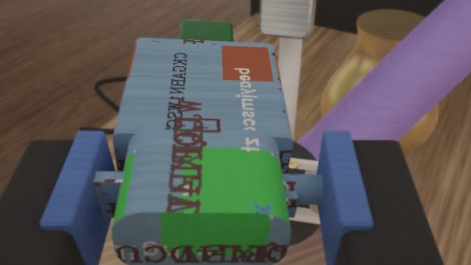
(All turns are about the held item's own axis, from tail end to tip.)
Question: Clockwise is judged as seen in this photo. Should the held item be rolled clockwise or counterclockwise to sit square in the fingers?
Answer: Counterclockwise
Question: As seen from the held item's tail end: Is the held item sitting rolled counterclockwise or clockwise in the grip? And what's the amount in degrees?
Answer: Clockwise, 5°
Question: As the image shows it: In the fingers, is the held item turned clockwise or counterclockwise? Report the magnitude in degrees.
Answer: Clockwise, 5°
